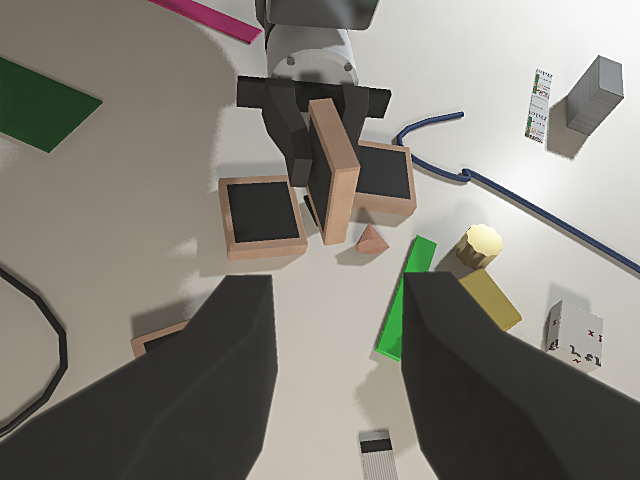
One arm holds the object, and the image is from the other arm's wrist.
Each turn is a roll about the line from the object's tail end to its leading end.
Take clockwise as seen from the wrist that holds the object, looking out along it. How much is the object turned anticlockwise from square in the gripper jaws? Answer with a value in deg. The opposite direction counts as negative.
-5
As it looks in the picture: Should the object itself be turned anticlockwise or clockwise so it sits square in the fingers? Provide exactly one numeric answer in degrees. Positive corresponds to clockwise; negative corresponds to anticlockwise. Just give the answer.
5
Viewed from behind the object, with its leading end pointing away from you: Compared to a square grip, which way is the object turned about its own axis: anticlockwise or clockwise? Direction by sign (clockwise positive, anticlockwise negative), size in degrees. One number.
5
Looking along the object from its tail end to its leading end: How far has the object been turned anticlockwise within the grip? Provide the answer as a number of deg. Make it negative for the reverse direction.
-5
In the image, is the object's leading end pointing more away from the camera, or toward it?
toward
